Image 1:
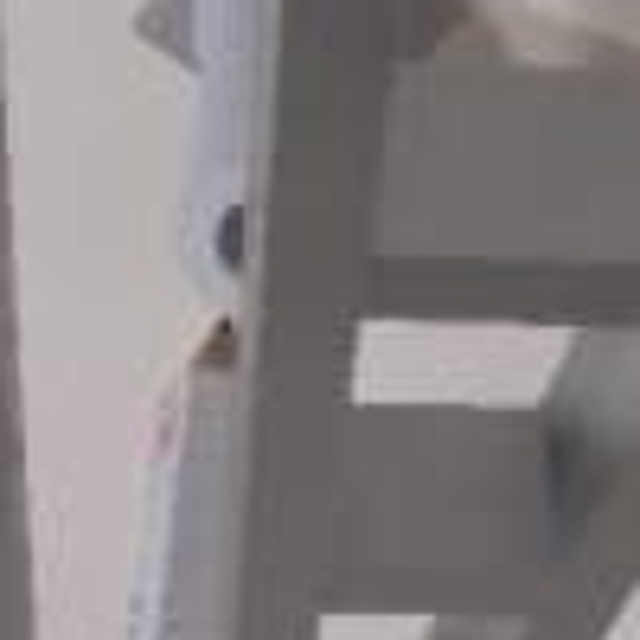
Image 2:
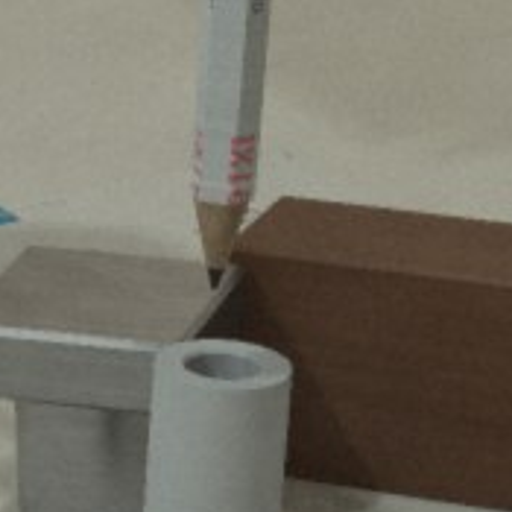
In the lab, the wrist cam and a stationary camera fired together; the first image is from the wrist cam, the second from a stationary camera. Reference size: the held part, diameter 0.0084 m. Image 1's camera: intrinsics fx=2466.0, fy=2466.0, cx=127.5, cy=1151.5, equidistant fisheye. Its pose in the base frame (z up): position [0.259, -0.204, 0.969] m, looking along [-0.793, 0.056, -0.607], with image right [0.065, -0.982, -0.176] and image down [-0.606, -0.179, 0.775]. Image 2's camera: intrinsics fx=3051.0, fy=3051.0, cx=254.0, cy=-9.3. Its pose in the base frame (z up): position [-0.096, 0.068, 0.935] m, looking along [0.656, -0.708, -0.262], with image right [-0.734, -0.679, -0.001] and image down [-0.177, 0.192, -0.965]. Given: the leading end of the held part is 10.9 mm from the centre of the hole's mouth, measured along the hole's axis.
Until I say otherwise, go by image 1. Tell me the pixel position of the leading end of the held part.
(225, 319)
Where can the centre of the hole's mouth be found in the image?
(276, 246)
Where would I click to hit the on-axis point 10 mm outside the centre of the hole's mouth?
(267, 312)
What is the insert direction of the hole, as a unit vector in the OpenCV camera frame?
[0.11, -0.81, 0.58]
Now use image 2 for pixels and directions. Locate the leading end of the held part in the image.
(214, 288)
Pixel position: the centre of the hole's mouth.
(223, 364)
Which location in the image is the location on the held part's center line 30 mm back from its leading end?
(232, 53)
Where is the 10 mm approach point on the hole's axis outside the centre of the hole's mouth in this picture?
(228, 288)
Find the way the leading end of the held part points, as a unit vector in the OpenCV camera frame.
[-0.08, 0.97, 0.22]
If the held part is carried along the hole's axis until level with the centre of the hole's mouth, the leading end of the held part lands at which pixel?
(208, 371)
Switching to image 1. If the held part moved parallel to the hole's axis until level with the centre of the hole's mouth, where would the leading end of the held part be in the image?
(236, 246)
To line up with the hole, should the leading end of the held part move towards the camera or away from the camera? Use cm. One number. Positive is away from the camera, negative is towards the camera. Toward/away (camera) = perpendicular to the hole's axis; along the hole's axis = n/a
-0.06
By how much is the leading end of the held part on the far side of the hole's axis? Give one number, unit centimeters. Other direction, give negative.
0.06
